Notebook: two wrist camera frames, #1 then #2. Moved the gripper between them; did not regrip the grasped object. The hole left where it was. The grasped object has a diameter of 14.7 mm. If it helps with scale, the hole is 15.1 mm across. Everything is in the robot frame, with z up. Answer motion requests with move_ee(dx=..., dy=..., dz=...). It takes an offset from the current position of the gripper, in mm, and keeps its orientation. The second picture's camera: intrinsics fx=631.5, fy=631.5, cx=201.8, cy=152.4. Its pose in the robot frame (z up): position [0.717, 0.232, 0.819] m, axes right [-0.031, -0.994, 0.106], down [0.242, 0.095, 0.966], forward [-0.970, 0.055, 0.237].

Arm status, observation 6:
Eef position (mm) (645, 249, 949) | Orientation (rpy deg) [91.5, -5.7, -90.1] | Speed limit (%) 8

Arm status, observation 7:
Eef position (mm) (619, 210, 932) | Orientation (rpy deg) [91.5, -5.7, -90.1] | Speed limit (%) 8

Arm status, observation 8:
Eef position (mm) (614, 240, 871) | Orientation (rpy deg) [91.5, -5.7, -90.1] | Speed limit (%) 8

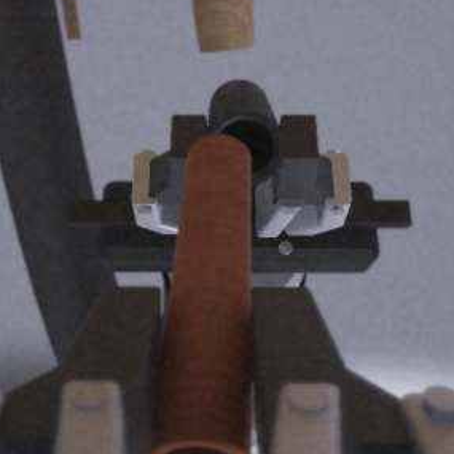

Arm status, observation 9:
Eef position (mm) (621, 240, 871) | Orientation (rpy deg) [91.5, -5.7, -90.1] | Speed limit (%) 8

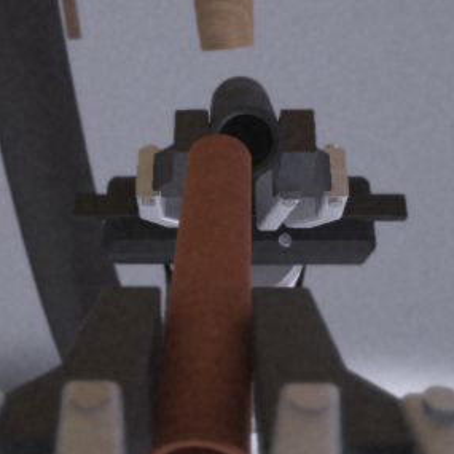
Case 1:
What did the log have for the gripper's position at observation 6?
(645, 249, 949)

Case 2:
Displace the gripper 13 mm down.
move_ee(dx=0, dy=0, dz=-13)
